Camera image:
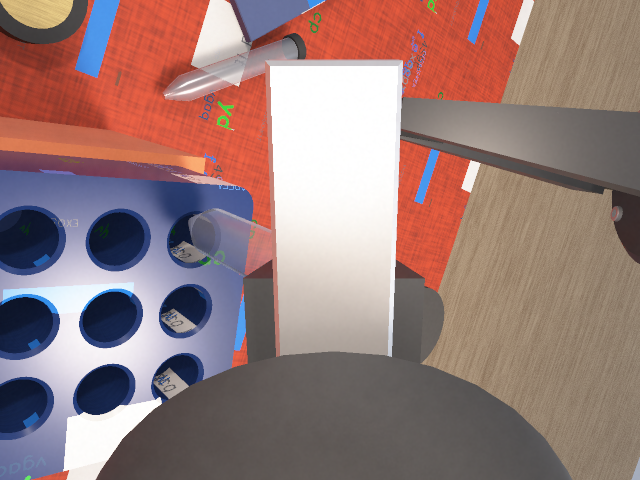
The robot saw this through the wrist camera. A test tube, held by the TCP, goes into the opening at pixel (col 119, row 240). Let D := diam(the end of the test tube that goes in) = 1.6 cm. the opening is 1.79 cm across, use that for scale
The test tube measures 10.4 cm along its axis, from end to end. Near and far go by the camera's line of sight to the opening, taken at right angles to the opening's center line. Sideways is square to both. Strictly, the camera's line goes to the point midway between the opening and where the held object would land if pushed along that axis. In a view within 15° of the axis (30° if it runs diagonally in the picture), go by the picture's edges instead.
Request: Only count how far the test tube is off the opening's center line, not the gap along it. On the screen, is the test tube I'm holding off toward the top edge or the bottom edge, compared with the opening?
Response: top

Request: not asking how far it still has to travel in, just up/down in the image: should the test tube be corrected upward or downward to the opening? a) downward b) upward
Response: a

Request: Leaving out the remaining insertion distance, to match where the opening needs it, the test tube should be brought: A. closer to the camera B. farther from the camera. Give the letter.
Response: A

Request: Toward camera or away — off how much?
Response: 19.5 mm away from the camera.

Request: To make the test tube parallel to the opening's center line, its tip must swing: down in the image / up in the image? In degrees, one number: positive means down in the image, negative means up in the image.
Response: 0

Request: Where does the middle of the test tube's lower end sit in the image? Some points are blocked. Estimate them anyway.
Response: [193, 222]

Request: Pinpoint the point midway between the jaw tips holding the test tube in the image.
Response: [333, 285]

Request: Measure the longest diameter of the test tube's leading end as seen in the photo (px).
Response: 11 px

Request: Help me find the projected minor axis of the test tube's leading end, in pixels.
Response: 10 px

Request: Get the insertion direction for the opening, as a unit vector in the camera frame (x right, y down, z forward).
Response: [-0.65, -0.25, 0.72]

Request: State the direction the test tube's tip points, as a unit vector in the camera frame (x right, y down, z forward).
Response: [-0.64, -0.25, 0.72]

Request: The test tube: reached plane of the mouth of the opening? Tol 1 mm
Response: yes

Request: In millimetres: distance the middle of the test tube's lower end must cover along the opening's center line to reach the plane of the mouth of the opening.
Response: 0.2 mm

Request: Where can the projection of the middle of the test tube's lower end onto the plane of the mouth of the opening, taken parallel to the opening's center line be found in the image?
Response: [193, 222]

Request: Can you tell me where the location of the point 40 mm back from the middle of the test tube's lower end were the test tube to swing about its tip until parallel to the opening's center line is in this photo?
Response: [256, 252]
